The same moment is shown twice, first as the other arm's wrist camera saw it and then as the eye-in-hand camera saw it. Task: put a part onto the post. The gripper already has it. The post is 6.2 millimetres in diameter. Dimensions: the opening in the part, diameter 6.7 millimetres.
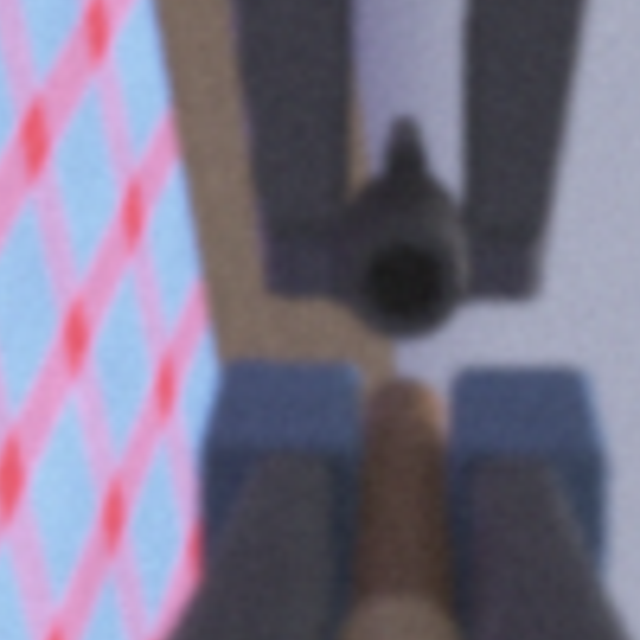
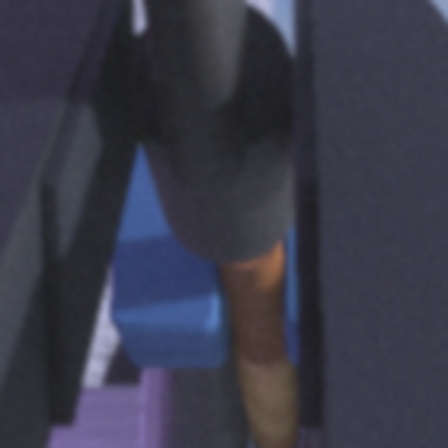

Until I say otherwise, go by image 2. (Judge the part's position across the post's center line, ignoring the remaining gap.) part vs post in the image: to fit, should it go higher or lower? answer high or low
high
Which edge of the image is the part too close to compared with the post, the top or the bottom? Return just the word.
bottom
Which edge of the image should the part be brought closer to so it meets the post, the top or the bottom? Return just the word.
top
